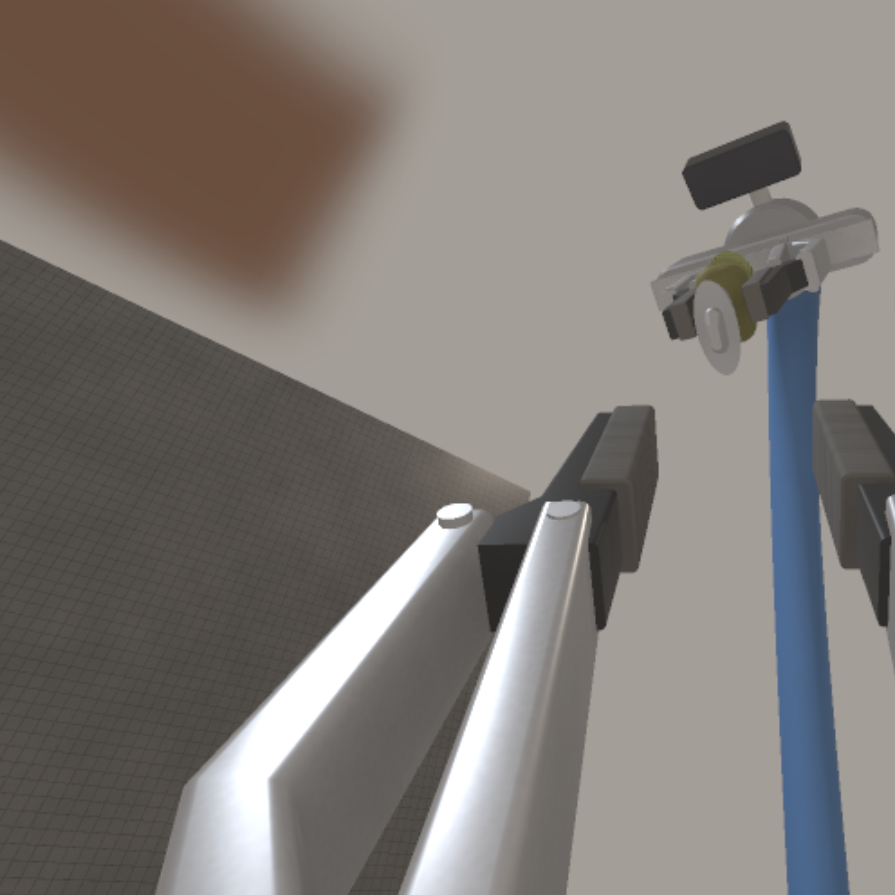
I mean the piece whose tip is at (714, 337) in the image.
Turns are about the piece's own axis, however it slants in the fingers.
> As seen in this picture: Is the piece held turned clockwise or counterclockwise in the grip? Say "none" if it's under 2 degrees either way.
Clockwise
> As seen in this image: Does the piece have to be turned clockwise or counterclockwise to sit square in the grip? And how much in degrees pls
Counterclockwise, 8 degrees
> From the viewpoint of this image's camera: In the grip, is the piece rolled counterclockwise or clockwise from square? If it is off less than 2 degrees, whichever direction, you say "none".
Clockwise
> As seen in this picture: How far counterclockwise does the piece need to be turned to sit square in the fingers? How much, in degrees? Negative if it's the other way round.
8
